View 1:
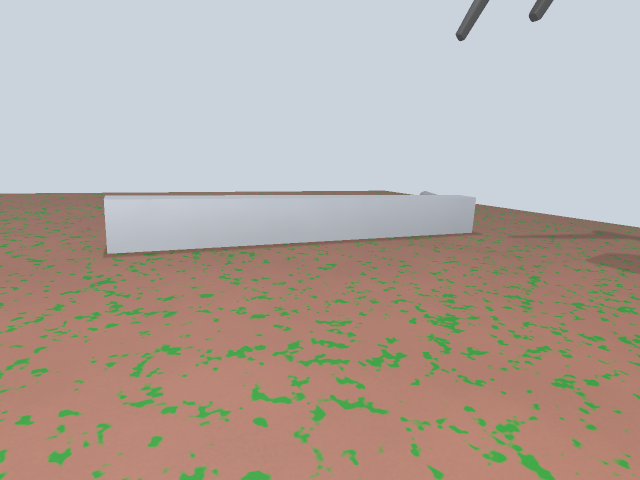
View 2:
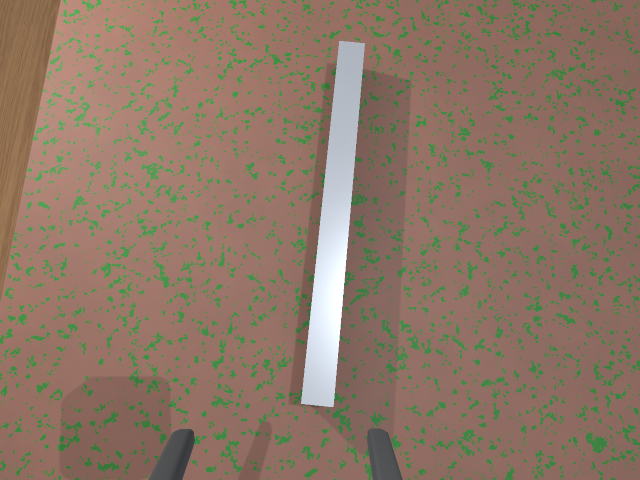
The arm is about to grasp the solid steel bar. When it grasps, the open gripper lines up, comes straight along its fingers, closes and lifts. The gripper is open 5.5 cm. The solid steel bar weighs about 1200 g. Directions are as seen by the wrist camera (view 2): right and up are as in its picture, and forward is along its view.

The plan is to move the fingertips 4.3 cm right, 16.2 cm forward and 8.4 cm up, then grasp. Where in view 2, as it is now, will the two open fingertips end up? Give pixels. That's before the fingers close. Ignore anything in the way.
(324, 210) and (400, 210)

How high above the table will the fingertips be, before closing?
1.7 cm

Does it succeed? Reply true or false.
false
